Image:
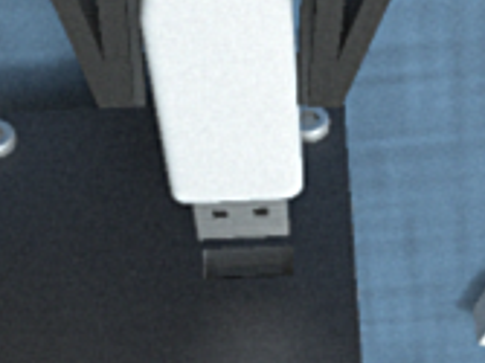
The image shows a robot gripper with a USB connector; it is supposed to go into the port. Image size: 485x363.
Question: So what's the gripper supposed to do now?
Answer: It's lined up and straight, so guide it straight in.
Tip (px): (243, 224)
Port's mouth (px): (248, 262)
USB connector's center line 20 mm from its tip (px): (232, 130)
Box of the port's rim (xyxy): [203, 245, 293, 279]
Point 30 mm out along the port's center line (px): (231, 127)
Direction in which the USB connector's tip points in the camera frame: [0.08, 0.59, 0.80]
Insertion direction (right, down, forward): [0.08, 0.59, 0.80]
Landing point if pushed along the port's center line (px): (248, 263)
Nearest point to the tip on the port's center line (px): (243, 222)
